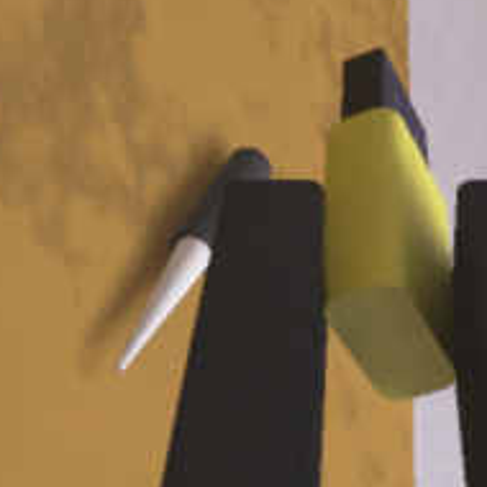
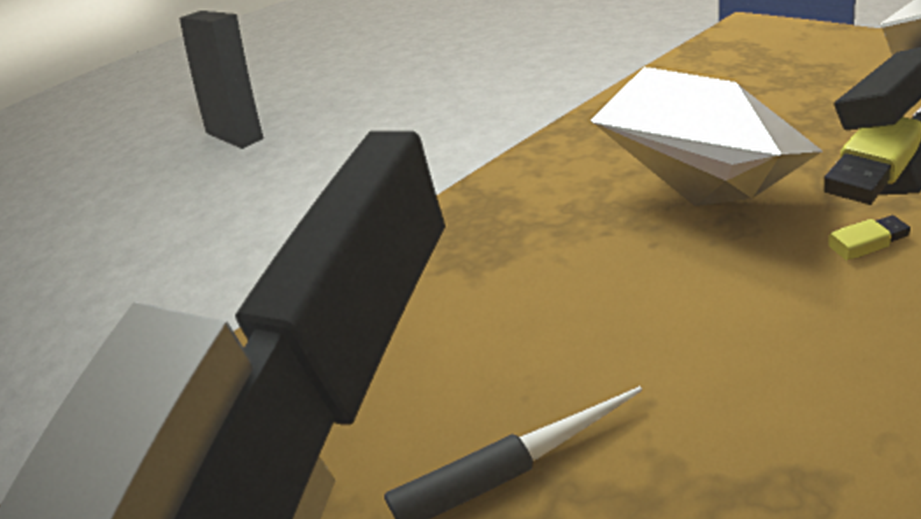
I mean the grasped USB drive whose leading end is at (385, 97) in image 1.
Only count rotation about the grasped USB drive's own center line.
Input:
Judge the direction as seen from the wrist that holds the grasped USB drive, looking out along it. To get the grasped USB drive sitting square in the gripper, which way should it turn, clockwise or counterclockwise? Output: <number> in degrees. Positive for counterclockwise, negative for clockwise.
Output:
-24

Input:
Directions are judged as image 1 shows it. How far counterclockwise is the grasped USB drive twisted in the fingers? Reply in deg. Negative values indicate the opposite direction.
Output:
+24

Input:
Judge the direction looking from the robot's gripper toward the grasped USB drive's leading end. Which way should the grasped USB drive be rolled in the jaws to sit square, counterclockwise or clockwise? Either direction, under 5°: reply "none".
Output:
Clockwise

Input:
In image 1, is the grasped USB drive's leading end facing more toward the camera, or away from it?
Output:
Away

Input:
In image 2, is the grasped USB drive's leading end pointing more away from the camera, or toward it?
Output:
Toward

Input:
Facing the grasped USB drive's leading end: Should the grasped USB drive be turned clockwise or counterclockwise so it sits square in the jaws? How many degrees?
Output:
24° counterclockwise
